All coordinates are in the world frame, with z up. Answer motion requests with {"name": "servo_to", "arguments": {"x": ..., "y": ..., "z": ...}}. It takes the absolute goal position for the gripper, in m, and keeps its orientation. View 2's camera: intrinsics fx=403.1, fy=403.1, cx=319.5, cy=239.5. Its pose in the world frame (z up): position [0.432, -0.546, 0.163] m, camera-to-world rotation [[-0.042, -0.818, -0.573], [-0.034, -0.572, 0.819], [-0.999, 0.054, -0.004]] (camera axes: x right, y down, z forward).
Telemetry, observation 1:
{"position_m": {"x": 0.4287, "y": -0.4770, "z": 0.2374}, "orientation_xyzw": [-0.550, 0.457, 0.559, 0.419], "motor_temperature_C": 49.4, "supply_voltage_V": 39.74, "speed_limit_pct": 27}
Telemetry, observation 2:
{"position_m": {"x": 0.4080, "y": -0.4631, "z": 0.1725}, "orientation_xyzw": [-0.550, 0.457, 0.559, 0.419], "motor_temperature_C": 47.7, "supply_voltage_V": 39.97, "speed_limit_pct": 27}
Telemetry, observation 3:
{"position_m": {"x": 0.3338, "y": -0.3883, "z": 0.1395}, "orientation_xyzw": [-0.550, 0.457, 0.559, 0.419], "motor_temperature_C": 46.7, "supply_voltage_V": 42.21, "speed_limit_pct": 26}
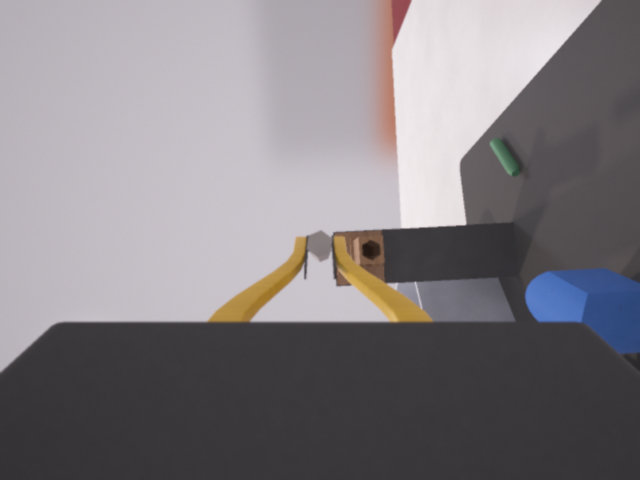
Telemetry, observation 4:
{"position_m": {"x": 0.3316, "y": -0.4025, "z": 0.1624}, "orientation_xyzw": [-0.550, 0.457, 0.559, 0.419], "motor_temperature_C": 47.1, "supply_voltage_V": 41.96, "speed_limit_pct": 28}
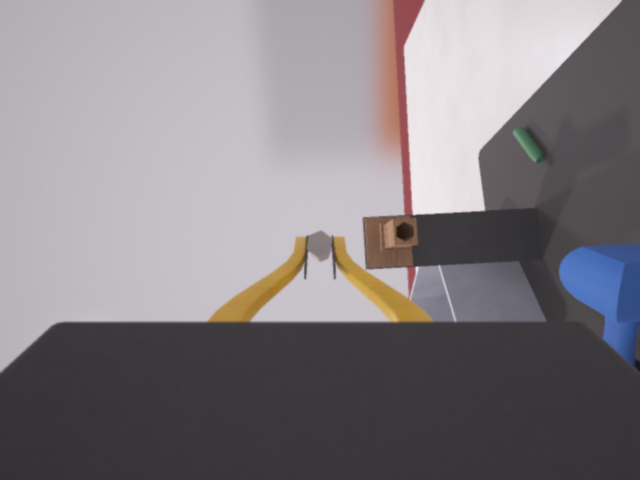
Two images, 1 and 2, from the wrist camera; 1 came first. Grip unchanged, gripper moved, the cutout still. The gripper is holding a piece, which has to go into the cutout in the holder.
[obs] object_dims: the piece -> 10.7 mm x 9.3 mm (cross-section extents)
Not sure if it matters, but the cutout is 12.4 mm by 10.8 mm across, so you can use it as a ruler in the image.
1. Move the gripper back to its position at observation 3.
{"name": "servo_to", "arguments": {"x": 0.3338, "y": -0.3883, "z": 0.1395}}
